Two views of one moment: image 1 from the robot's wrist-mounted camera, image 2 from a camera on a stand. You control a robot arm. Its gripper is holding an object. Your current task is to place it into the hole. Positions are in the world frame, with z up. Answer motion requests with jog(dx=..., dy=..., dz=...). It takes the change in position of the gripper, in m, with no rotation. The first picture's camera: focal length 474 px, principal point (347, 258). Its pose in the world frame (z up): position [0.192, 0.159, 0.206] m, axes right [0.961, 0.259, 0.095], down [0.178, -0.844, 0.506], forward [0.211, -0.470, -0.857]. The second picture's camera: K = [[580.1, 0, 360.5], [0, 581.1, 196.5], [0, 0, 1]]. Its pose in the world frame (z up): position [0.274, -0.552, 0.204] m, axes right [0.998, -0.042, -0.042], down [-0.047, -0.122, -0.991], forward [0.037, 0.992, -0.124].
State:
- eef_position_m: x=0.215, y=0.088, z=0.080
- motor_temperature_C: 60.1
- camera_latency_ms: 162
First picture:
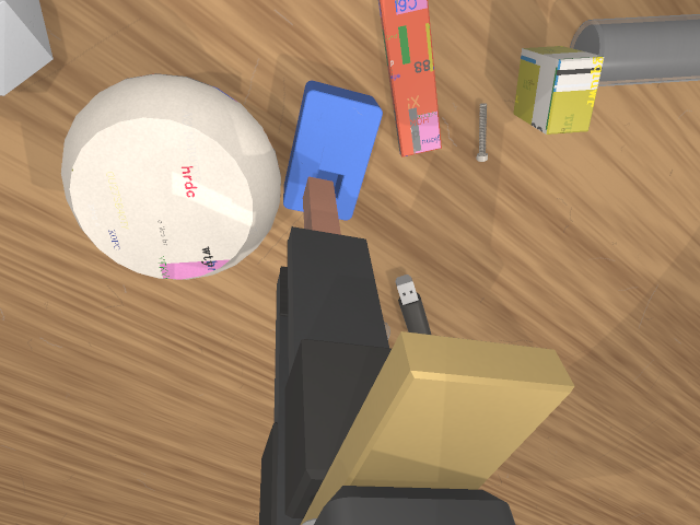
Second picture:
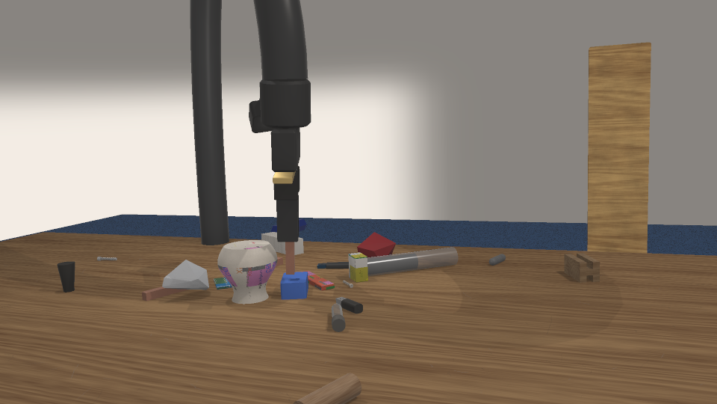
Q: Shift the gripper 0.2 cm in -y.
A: jog(dx=0.000, dy=-0.002, dz=0.000)
